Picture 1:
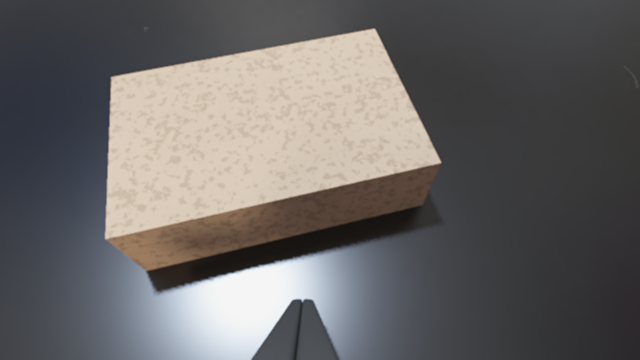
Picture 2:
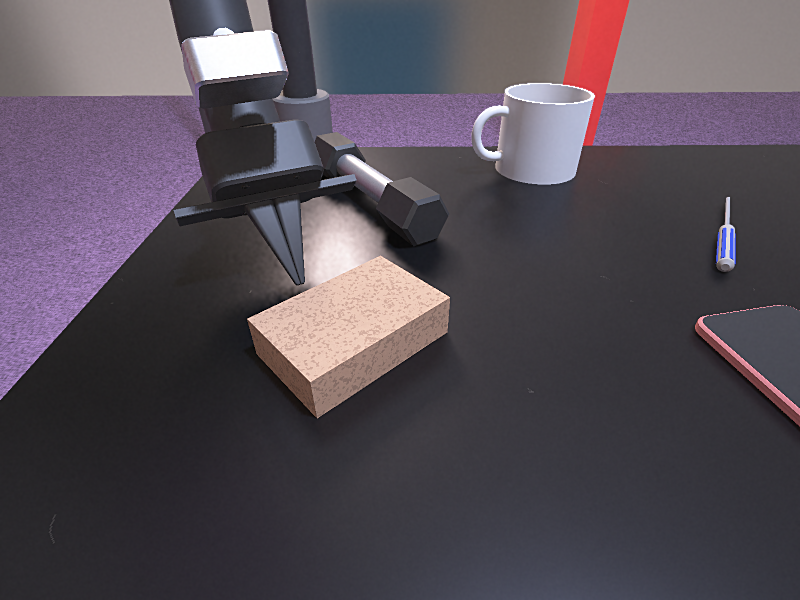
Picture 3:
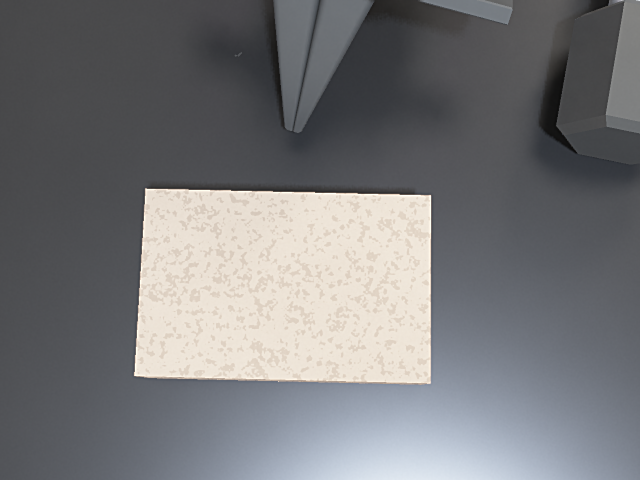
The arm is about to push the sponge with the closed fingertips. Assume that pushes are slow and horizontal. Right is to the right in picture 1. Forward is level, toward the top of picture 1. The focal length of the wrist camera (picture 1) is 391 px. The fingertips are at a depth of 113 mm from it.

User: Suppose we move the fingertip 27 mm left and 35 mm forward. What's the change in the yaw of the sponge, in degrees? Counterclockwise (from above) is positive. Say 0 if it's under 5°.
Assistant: -13

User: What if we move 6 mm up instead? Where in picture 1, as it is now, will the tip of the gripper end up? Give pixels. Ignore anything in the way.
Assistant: (299, 298)
